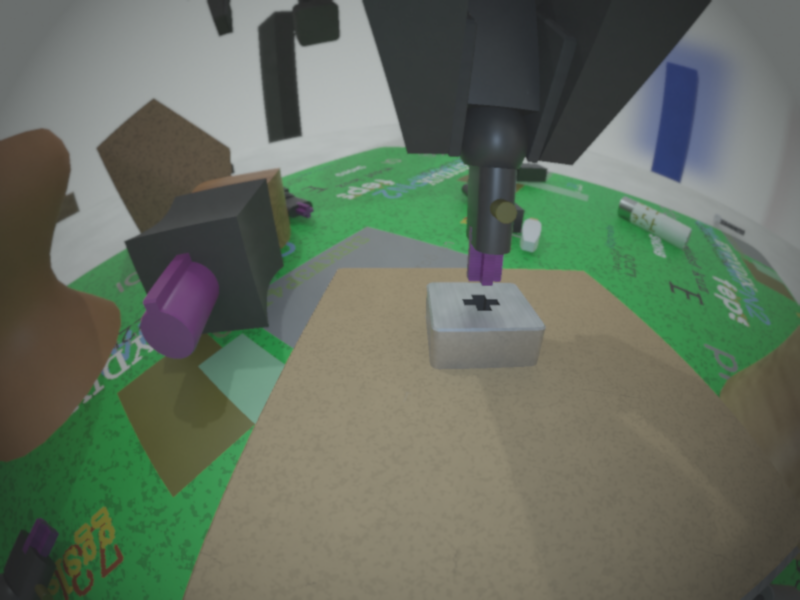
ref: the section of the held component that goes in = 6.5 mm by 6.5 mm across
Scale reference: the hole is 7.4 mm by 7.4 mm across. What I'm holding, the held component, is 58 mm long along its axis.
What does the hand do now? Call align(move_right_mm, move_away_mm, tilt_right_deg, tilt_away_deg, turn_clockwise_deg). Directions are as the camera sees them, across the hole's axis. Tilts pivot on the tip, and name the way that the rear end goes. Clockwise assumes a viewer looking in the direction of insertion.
align(0.0, 0.0, 0, 0, 0)
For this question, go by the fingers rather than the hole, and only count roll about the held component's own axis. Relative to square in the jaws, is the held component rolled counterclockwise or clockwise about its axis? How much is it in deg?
0°
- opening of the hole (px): [481, 302]
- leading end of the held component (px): [483, 279]
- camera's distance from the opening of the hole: 6.5 cm
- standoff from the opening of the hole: 4.8 mm
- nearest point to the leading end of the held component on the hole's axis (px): [483, 279]
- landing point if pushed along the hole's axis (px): [481, 302]
